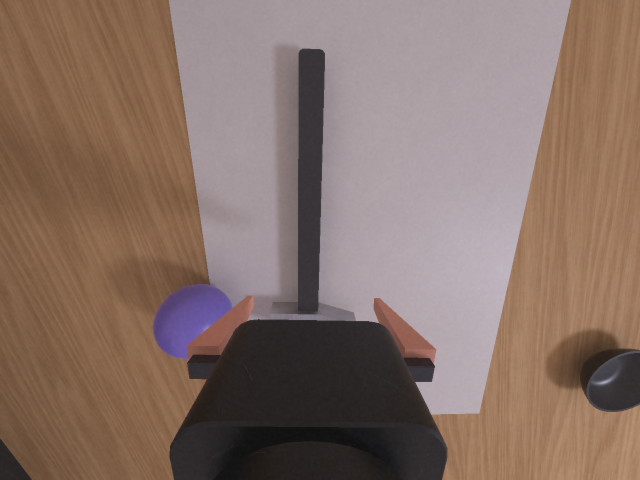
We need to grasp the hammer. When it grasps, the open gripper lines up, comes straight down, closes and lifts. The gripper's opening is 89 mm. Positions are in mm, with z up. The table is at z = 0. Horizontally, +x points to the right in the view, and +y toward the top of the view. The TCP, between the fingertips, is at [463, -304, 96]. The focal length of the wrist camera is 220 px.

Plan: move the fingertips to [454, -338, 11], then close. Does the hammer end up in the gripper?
Yes.

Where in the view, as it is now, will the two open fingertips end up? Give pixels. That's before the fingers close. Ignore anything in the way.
[268, 288] and [346, 290]
